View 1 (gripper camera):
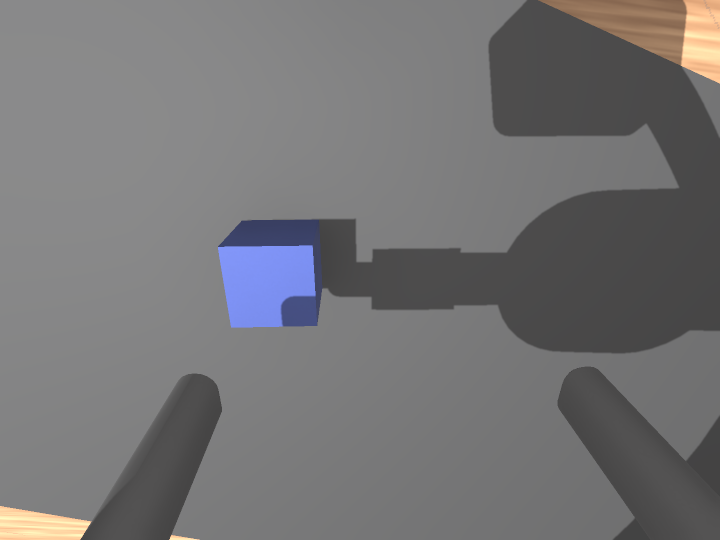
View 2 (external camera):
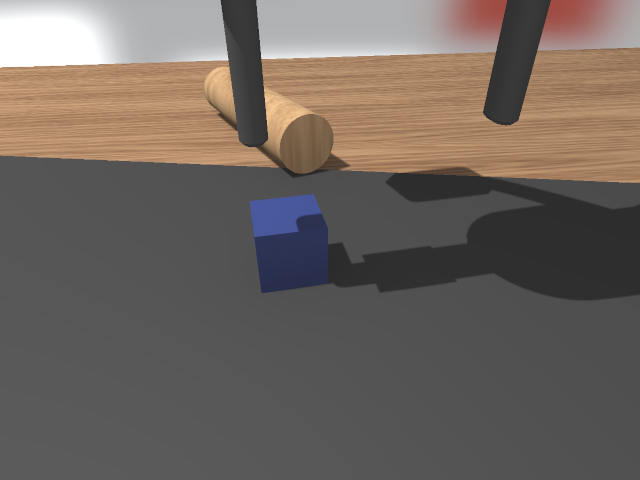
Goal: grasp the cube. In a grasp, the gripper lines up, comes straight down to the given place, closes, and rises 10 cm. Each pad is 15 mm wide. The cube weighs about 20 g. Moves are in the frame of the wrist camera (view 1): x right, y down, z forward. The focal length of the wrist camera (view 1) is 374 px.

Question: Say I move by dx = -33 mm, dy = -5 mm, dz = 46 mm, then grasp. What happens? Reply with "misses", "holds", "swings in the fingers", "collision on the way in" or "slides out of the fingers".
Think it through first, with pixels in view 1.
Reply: Open fingertips: (176, 336) and (399, 333)
Their height above the table: 18 mm
Way in: clear.
Between the pads: nothing. They close 2 mm to the side of it.
Answer: misses

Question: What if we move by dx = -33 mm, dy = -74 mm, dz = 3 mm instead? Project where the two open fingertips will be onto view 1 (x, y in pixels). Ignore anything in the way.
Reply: (91, 87) and (417, 88)

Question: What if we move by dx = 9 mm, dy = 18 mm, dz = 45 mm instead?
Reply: (294, 402) and (517, 397)

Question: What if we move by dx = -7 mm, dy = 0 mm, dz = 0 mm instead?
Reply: (194, 393) and (529, 387)

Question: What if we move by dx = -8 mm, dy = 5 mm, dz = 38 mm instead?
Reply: (241, 370) and (476, 366)
